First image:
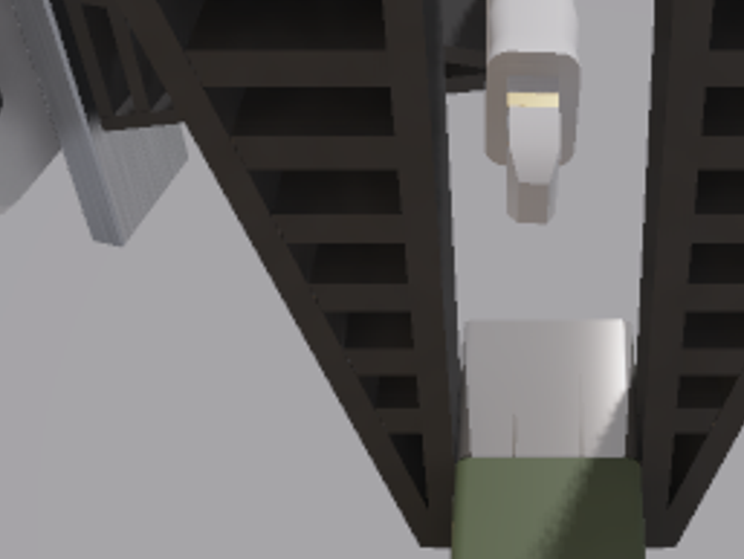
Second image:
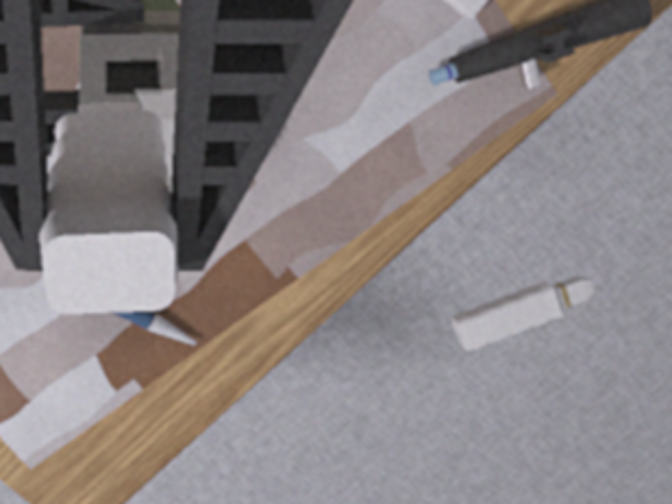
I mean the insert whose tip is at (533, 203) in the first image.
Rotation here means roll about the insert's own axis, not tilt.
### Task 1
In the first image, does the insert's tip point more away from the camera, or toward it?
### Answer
toward

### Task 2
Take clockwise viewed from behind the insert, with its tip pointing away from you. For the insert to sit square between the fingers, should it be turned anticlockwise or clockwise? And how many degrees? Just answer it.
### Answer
3 degrees clockwise

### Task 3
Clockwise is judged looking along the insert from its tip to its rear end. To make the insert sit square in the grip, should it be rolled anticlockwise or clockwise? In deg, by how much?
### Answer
3 degrees anticlockwise
